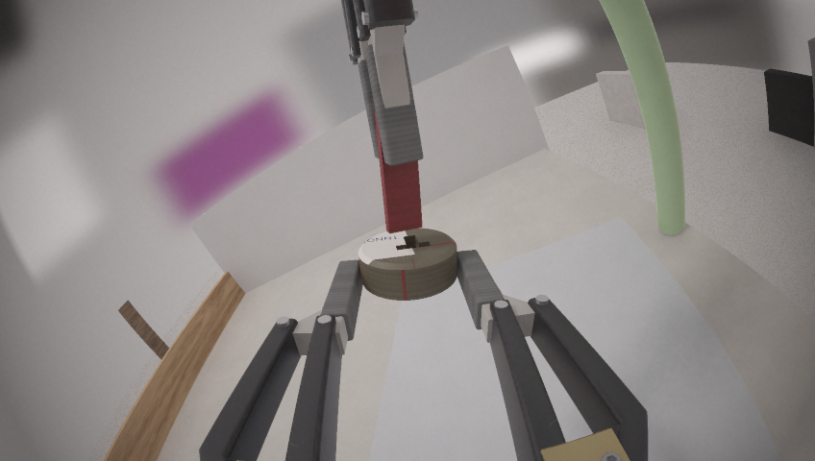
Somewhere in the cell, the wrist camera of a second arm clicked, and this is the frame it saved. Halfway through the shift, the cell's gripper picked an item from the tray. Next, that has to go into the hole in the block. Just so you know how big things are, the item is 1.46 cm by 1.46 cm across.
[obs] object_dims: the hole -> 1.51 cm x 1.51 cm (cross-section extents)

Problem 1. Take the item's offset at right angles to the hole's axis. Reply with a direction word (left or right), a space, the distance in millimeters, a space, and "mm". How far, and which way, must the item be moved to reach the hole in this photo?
right 4.2 mm

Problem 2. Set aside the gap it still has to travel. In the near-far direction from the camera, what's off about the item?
It's too near the camera.

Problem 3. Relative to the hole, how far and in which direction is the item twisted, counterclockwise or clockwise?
It's twisted 12° counterclockwise.

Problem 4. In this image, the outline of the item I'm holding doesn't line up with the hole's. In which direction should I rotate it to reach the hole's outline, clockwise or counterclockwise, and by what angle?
Clockwise, 12°.

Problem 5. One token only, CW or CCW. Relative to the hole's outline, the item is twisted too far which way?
CCW
